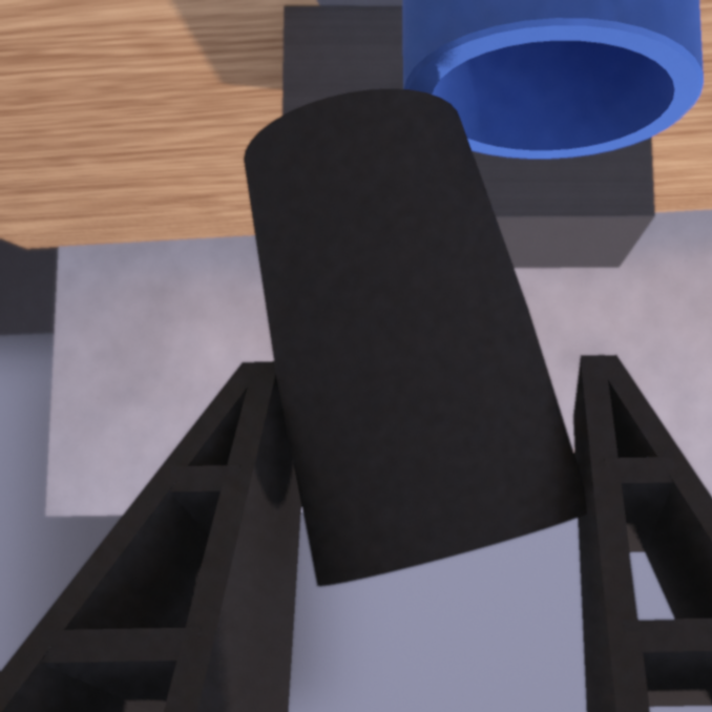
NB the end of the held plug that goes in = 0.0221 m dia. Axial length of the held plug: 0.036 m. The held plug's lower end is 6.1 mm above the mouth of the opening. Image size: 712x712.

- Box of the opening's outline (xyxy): [431, 40, 674, 150]
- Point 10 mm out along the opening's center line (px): (554,204)
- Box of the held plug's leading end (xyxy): [243, 89, 460, 193]
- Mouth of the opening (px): (552,103)
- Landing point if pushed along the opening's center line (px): (355,81)
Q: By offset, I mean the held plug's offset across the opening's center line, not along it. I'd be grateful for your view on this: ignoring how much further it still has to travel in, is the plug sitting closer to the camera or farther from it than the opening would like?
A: closer
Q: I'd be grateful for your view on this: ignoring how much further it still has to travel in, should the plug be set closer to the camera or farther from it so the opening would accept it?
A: farther
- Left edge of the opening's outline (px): (431,102)
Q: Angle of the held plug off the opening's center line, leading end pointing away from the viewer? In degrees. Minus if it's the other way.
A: 1
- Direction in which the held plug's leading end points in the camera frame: [-0.26, -0.96, 0.13]
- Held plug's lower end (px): (355,146)
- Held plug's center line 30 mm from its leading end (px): (438,475)
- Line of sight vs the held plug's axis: 66°
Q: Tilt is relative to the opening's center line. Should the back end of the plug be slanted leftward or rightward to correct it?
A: It should be slanted leftward.
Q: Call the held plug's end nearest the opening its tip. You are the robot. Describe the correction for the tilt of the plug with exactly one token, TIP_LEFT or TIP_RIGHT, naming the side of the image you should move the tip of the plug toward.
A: TIP_RIGHT
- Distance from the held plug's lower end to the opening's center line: 18.6 mm
